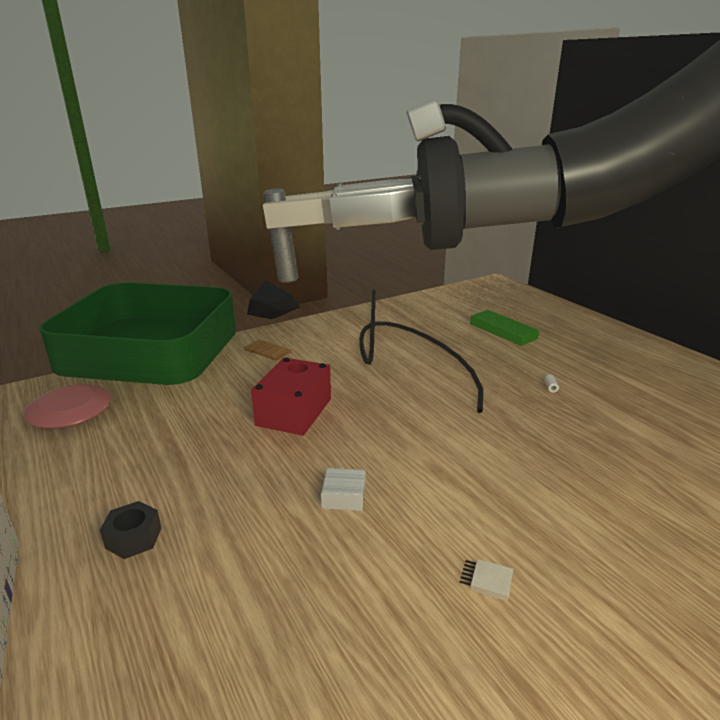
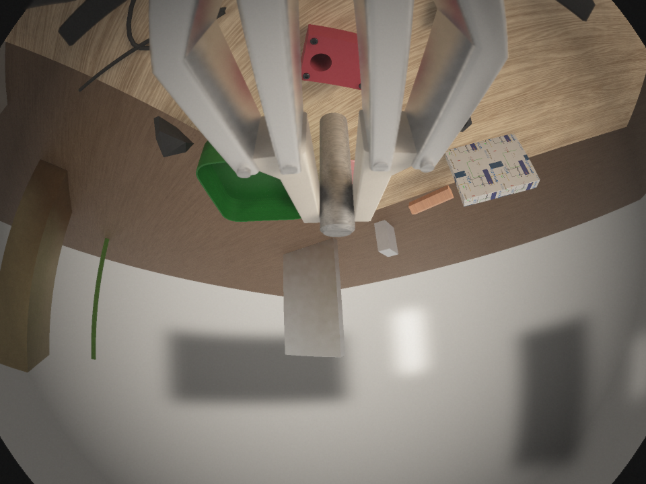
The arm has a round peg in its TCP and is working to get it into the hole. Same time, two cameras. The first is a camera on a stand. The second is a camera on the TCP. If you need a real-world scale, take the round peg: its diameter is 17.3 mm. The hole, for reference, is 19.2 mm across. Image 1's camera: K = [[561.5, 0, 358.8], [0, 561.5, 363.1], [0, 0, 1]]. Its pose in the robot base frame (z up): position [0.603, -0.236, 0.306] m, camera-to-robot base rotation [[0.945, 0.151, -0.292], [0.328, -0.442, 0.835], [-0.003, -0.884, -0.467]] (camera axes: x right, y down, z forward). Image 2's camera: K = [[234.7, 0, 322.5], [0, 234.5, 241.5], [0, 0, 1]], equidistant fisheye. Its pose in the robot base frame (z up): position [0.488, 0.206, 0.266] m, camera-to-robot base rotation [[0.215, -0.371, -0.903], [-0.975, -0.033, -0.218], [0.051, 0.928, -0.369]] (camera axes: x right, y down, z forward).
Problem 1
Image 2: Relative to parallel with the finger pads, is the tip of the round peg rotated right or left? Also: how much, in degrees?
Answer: 0°
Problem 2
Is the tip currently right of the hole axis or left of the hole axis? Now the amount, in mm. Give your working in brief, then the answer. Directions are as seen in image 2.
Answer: Tip at [333, 120], hole at [320, 62]
Gap along the axis ≈ 86.0 mm
Pushed straight in, it lands at [325, 64]
Its miss has a component of 4.1 px right
Scale that way ≈ 1.14 px/mm
Offset = 4.1 / 1.14 = 3.6 mm
Answer: right, 3.6 mm
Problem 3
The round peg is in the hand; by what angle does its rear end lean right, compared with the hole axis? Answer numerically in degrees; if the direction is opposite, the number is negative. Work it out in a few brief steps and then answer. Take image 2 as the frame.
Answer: Tip at [333, 120]
50 mm back along its center line: [336, 188]
If it were straight, that would be at [341, 182]
The difference has a component of 5.4 px left
At about 1.95 px/mm, that's 5.4 / 1.95 = 2.8 mm
Its rear end leans asin(2.8 / 50) = 3° that way, so its tip points right
Answer: -3
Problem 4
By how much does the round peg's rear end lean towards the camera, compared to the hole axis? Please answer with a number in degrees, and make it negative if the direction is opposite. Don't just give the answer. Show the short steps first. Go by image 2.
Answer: Tip at [333, 120]
50 mm back along its center line: [336, 188]
If it were straight, that would be at [341, 182]
The difference has a component of 6.0 px away from the camera
At about 1.11 px/mm, that's 6.0 / 1.11 = 5.4 mm
Its rear end leans asin(5.4 / 50) = 6° that way, so its tip points towards the camera
Answer: -6
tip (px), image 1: [288, 280]
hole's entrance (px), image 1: [297, 368]
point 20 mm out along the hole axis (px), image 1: [296, 348]
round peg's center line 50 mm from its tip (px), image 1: [278, 221]
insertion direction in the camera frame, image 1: [0.00, 0.88, 0.47]
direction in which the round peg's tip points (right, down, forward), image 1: [0.11, 0.90, 0.41]
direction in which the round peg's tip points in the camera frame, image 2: [-0.01, -0.97, 0.26]
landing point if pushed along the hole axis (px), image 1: [294, 369]
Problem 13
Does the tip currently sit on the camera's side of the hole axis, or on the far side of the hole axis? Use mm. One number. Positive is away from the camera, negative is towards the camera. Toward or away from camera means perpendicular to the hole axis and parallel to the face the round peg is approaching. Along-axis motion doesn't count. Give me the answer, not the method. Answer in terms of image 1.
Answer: -3.2
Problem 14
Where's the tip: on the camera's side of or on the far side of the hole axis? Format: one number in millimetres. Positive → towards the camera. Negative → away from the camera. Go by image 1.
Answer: 3.2
